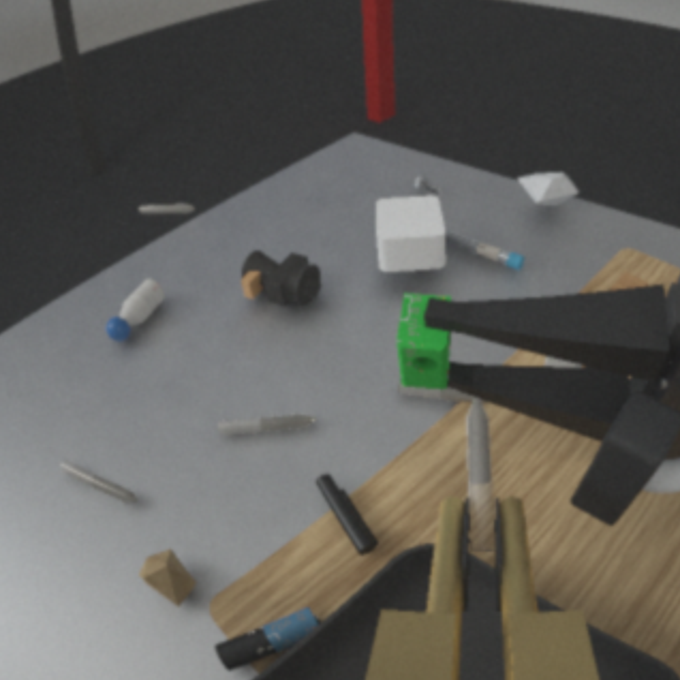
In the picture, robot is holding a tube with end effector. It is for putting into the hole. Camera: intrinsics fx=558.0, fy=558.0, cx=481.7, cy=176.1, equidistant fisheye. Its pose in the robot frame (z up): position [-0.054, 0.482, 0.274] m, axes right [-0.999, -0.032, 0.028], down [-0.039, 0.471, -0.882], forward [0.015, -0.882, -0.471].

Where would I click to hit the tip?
(476, 398)

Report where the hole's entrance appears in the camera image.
(424, 364)

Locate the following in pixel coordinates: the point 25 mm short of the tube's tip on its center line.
(479, 459)

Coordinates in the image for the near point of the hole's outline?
(424, 357)

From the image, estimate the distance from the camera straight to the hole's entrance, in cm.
24.6 cm

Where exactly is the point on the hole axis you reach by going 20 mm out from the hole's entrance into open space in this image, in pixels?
(419, 403)

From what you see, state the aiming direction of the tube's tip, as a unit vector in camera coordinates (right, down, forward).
[-0.04, -0.73, 0.68]

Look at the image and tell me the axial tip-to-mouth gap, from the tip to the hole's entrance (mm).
22.4

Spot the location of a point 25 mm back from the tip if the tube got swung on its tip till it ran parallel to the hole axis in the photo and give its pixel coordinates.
(474, 455)

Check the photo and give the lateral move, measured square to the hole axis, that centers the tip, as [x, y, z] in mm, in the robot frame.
[23.5, -1.7, -11.0]

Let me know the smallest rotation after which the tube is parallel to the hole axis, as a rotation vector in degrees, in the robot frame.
[10, -1, -5]

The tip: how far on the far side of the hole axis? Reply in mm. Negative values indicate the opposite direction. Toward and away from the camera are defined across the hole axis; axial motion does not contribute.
-12.7

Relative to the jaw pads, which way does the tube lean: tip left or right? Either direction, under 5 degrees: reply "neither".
neither

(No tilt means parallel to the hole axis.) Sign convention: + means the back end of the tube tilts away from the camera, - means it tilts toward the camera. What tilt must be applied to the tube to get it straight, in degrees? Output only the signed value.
-10

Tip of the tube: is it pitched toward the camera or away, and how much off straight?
Toward, 10°

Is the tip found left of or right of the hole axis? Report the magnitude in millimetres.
22.7 mm right

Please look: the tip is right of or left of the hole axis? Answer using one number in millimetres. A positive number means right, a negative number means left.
22.7

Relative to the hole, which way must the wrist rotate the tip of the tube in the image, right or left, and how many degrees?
Right, 5 degrees

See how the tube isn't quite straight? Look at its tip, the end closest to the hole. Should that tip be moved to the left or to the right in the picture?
Right

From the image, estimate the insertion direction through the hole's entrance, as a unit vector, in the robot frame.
[0.00, -0.99, 0.15]

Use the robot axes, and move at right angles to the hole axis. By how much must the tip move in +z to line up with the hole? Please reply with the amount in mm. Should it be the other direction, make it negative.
-11.0

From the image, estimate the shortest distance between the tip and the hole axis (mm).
26.0
